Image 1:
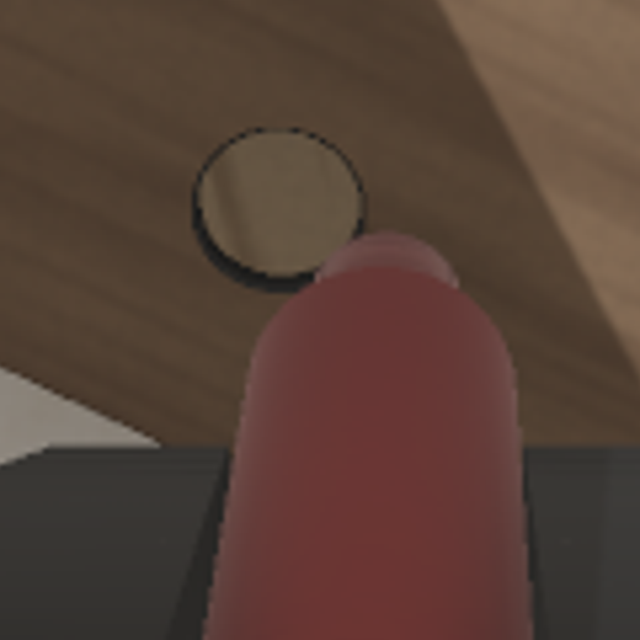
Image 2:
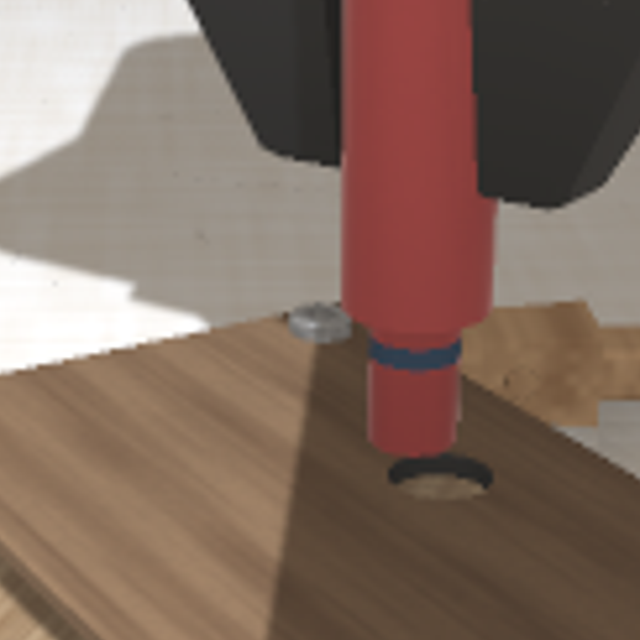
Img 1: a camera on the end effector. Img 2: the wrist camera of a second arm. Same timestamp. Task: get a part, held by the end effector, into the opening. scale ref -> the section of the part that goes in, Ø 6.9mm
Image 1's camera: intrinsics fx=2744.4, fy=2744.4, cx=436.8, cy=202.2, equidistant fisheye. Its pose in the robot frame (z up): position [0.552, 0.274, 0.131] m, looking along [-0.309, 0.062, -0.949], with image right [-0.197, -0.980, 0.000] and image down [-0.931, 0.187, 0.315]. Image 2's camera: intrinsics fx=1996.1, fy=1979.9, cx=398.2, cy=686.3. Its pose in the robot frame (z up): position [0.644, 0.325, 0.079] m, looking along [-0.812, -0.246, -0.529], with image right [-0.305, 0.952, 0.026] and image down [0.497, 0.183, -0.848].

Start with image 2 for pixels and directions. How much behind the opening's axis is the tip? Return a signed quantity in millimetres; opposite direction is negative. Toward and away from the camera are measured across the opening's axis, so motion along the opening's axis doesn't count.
+6
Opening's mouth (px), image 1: [278, 211]
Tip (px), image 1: [386, 302]
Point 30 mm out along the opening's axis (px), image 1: [231, 485]
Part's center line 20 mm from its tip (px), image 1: [376, 482]
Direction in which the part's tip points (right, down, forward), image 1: [0.00, -0.31, 0.95]
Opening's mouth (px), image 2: [440, 475]
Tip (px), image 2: [411, 438]
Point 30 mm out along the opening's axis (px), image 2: [457, 69]
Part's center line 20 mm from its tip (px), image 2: [420, 184]
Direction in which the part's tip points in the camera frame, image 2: [-0.03, 0.85, 0.53]
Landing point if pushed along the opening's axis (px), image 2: [411, 440]
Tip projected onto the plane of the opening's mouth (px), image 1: [386, 300]
